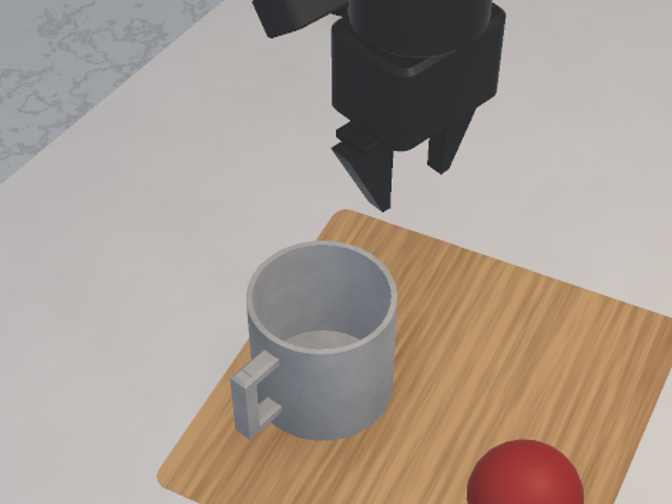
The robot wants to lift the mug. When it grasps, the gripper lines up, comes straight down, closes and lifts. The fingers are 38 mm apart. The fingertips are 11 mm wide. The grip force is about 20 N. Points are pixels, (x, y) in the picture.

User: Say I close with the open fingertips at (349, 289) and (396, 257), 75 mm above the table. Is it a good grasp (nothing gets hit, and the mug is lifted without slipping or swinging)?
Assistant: Yes.
